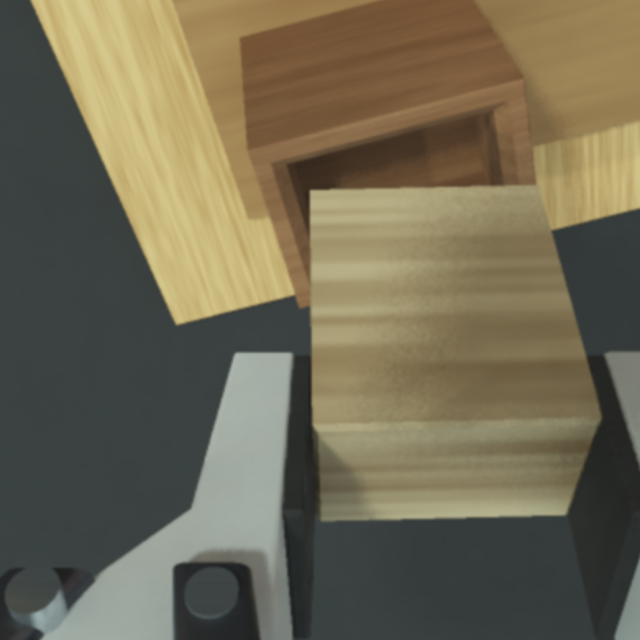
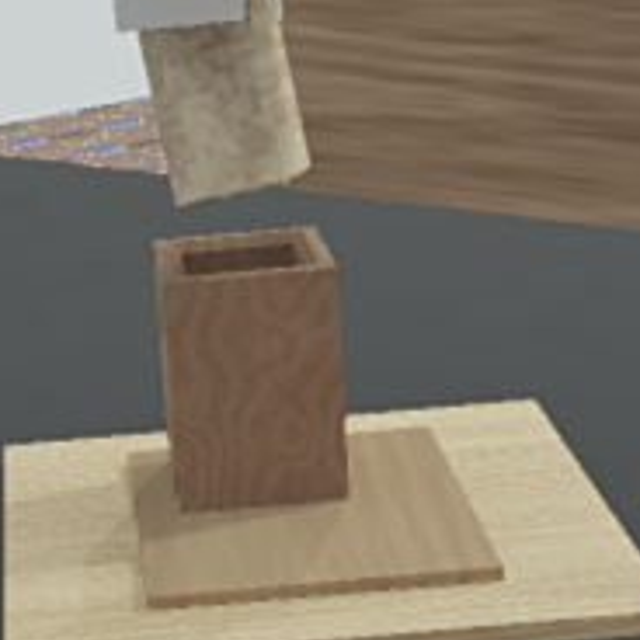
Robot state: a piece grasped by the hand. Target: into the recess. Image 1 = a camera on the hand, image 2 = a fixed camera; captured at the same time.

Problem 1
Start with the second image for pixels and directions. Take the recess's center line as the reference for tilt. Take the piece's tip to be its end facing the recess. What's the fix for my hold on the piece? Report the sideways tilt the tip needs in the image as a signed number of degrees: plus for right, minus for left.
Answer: -8.9°

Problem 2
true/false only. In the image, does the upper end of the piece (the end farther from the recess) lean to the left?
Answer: true

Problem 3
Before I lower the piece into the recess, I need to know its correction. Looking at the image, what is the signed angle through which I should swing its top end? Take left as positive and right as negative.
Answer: -8.9°

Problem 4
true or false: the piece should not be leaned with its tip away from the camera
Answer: false

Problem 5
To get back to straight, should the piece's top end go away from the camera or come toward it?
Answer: Toward

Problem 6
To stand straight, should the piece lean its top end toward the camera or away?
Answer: toward

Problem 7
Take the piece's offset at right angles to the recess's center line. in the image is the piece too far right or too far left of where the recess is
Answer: too far right

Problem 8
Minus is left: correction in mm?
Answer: -1.4 mm

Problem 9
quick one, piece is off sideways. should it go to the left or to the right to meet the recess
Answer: to the left
